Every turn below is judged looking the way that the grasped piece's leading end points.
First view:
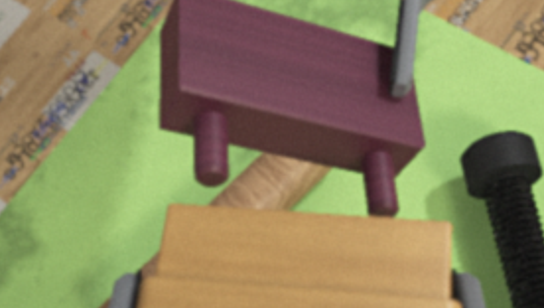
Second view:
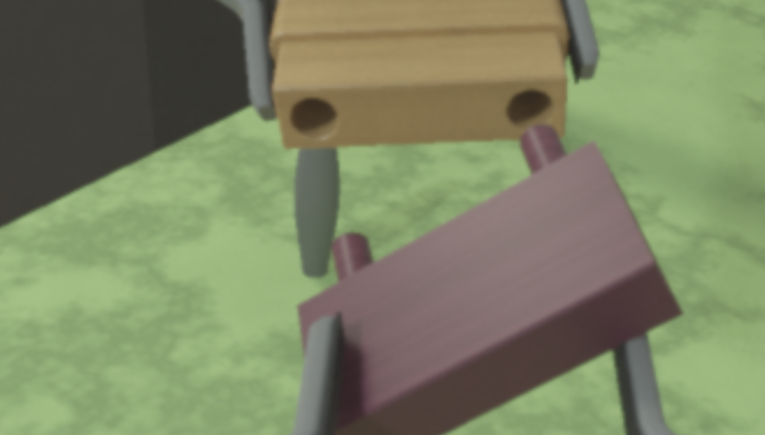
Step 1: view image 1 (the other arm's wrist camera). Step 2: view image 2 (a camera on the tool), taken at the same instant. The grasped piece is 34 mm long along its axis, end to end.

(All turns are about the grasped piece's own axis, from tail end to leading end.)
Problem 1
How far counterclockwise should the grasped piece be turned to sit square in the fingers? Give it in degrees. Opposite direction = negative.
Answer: -27

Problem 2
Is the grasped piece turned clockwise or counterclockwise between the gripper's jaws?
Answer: Counterclockwise
